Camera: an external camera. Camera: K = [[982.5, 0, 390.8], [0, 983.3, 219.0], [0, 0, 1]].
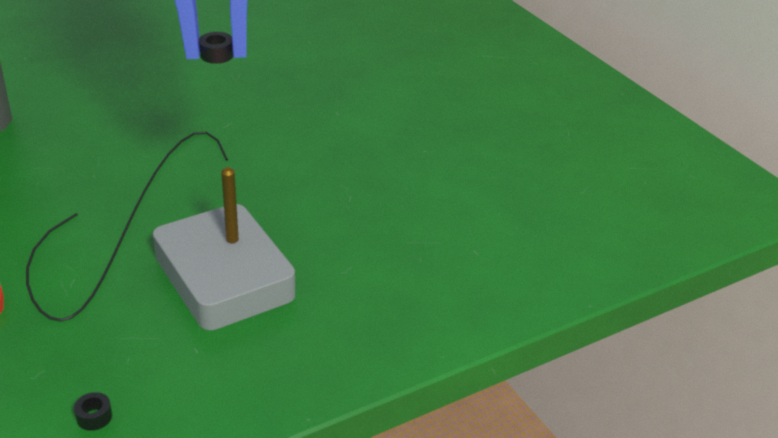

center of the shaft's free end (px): x=227, y=169
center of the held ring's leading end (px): x=217, y=55
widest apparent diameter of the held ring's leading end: 34 px
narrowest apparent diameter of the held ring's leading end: 17 px
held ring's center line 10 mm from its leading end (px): x=215, y=40
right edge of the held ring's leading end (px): x=234, y=54
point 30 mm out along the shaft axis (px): x=225, y=129
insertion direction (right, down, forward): [-0.04, 0.79, 0.61]
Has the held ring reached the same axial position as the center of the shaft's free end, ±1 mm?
no
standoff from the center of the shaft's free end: 77.8 mm
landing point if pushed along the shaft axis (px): x=224, y=164
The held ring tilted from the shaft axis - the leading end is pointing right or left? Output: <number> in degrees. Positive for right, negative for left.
0.9
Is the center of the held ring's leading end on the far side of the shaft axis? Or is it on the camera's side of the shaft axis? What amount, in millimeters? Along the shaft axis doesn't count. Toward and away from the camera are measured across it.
far side, 5.1 mm
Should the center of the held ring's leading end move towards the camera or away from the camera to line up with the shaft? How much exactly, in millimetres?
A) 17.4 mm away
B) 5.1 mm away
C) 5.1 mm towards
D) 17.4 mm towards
C
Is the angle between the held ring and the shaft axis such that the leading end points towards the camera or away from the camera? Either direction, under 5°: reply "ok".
ok
